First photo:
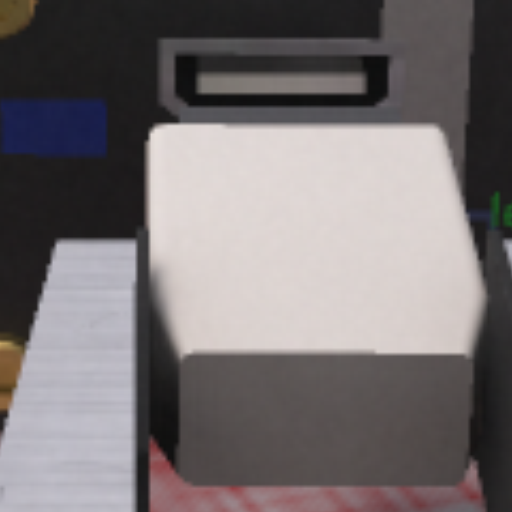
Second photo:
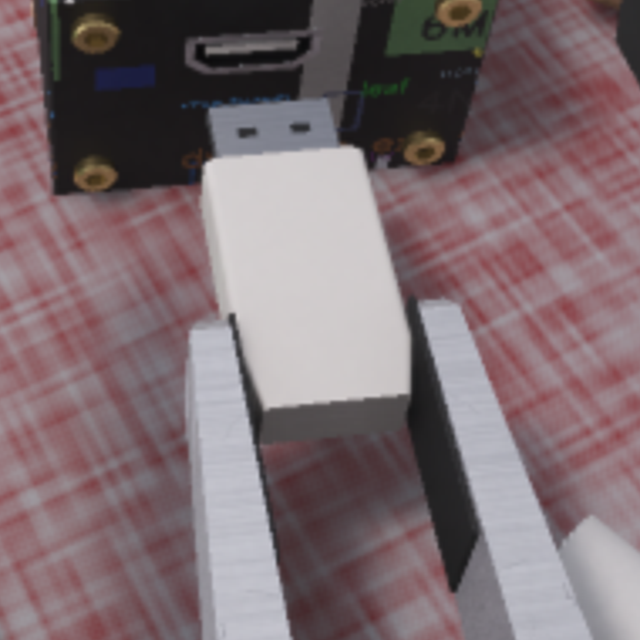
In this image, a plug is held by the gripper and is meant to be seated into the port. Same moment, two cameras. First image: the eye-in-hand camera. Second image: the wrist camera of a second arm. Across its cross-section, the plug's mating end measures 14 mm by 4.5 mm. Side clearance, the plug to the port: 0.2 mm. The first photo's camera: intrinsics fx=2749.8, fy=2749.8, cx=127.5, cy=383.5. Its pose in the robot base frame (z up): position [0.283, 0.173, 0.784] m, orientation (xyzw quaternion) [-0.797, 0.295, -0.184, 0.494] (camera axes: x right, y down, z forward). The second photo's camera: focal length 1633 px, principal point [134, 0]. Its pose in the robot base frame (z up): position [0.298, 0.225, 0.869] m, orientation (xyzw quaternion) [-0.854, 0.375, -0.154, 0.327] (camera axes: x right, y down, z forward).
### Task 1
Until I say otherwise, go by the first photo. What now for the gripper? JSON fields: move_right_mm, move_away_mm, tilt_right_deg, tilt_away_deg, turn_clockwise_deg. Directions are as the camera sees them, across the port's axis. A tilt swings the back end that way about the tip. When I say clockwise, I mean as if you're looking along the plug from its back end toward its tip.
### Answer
{"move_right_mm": -0.1, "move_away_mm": 0.1, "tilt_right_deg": 0, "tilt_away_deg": 0, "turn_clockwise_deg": 0}

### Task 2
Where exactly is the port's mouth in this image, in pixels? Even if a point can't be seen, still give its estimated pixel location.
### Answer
[281, 88]

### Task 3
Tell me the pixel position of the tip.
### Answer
[288, 138]

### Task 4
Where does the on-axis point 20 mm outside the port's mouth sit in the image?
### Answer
[294, 203]

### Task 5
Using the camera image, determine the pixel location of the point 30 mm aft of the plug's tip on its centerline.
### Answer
[313, 339]

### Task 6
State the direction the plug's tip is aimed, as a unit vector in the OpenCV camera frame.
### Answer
[0.01, -0.44, 0.90]

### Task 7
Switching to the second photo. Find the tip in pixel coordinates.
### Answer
[266, 113]

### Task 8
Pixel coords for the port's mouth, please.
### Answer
[252, 52]

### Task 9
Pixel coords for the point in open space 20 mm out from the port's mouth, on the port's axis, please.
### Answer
[281, 186]

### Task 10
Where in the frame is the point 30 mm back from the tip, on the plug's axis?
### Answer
[315, 336]

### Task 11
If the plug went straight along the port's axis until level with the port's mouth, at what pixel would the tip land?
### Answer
[253, 52]

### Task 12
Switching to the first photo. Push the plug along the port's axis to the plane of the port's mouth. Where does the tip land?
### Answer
[282, 87]
